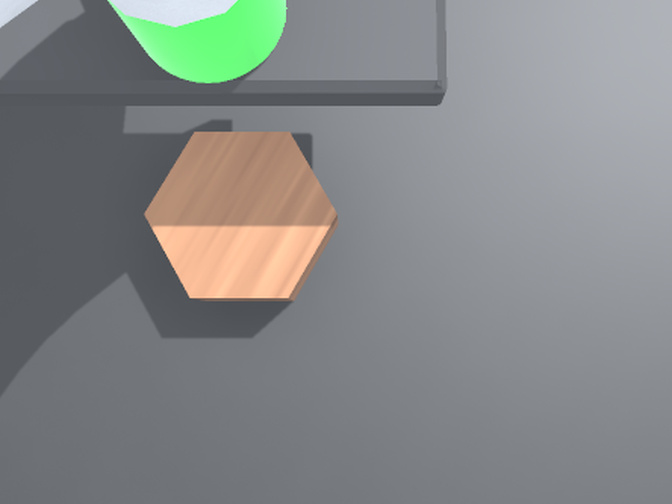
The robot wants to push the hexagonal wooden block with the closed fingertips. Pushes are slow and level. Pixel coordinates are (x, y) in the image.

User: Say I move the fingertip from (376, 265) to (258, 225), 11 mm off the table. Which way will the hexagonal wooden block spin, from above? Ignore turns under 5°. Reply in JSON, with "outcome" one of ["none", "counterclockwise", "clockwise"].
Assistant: {"outcome": "none"}
